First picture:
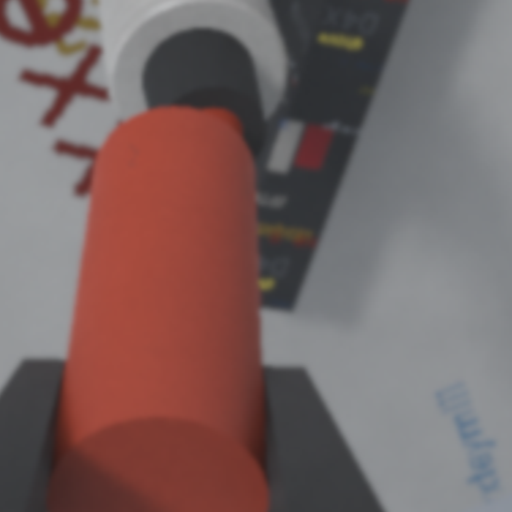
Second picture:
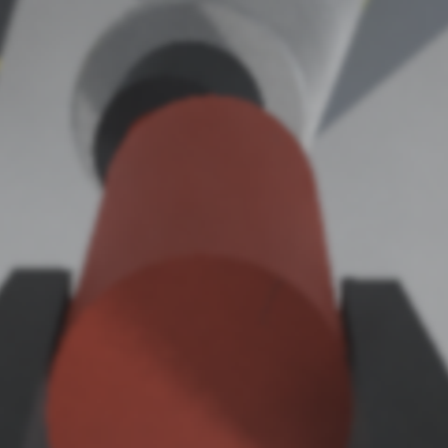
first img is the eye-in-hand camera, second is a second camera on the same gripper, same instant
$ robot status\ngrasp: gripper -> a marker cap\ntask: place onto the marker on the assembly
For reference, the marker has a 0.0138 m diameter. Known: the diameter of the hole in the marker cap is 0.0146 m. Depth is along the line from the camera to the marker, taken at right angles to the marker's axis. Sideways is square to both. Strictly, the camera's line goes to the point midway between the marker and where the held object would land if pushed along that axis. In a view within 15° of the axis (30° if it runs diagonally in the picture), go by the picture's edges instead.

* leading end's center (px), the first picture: (174, 174)
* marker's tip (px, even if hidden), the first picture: (221, 177)
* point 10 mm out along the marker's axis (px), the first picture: (234, 235)
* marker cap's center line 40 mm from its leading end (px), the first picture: (159, 473)
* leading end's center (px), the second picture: (211, 203)
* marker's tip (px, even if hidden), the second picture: (148, 176)
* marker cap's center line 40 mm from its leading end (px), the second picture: (201, 390)
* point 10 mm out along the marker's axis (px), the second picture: (124, 210)
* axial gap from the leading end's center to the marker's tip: 1.2 mm
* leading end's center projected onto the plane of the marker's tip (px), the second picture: (213, 199)
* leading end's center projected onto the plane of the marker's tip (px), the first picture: (173, 167)
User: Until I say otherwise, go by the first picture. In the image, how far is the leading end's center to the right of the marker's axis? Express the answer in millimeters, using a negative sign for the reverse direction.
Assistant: -4.7
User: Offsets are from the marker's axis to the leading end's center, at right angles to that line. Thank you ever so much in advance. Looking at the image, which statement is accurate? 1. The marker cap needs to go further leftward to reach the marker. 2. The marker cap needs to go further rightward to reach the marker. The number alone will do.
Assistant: 2
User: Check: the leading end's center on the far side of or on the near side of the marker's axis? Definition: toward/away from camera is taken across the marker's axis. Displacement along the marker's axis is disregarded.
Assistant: near side
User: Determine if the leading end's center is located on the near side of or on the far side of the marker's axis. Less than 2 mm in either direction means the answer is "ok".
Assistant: near side
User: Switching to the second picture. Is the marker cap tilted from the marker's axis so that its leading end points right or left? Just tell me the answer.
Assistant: left
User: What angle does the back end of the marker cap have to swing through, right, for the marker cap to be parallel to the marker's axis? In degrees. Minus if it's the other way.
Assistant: -6
